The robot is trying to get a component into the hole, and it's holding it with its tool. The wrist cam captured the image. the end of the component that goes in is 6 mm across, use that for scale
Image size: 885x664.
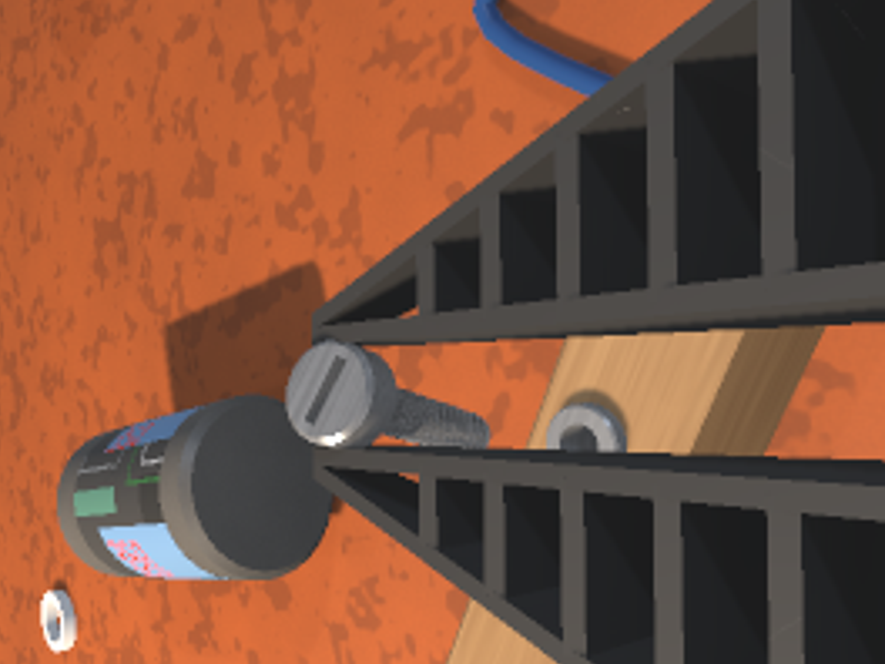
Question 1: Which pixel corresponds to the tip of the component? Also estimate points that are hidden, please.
[470, 435]
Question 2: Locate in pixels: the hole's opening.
[578, 446]
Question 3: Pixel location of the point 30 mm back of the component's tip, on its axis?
[338, 394]
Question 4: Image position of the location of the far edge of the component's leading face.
[450, 437]
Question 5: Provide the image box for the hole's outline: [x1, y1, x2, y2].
[559, 423, 598, 469]
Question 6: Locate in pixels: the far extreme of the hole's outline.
[560, 449]
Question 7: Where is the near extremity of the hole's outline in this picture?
[598, 444]
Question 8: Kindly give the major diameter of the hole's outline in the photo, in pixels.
47 px
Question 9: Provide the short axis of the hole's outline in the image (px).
38 px
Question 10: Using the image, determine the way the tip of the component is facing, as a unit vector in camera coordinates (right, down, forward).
[0.66, 0.19, 0.72]
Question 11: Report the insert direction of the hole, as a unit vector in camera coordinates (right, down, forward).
[0.85, -0.05, 0.53]
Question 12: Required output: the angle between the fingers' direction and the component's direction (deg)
82 degrees
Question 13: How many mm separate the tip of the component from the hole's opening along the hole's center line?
21.4 mm
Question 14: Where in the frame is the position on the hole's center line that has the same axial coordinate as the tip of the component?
[472, 461]
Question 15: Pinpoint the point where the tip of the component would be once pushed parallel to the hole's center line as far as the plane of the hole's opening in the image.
[576, 423]
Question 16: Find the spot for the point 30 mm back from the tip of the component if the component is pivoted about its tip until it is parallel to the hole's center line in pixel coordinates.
[284, 458]
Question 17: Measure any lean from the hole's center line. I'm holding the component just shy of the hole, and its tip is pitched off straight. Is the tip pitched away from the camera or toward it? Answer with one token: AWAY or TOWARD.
AWAY
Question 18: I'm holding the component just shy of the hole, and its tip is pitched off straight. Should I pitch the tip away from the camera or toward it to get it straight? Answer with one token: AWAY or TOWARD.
TOWARD
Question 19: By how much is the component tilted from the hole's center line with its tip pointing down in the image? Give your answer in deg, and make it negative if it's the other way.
+11
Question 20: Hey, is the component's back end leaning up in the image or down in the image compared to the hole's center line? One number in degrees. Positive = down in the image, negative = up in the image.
-11
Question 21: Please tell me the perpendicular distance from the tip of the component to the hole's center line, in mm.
3.4 mm
